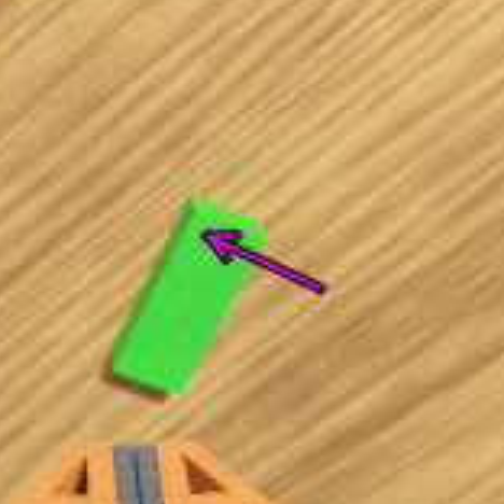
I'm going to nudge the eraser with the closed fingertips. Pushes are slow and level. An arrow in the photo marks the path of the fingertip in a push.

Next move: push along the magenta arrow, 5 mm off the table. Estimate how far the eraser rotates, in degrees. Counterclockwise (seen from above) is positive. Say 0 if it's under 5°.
41
